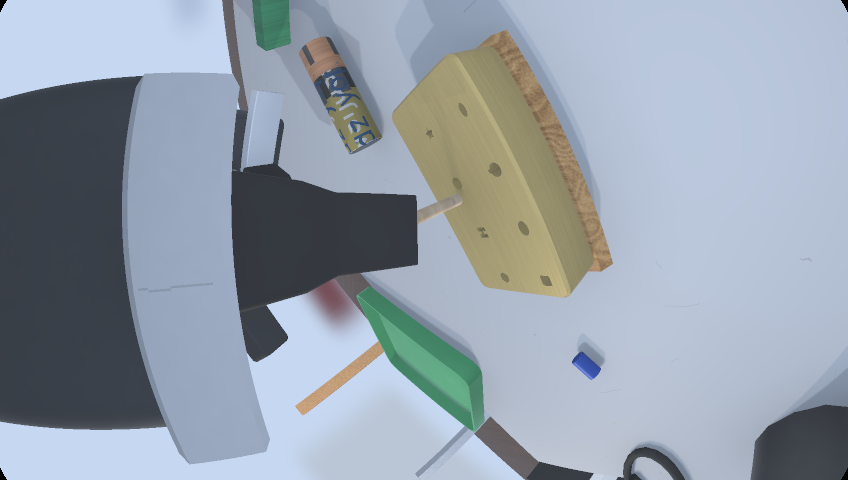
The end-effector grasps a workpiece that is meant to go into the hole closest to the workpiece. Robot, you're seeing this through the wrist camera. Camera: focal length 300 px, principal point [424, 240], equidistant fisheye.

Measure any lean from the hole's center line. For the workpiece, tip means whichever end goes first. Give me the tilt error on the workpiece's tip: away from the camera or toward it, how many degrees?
Away from the camera, 11°
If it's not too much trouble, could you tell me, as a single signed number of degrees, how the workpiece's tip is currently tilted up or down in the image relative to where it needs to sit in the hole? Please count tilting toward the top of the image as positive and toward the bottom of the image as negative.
-7°
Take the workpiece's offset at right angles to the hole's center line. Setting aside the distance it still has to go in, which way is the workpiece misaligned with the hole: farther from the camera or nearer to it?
Farther
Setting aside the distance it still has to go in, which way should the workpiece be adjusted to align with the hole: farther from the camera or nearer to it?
Nearer
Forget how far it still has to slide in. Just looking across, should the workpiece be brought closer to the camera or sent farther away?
closer
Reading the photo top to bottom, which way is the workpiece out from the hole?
Toward the bottom
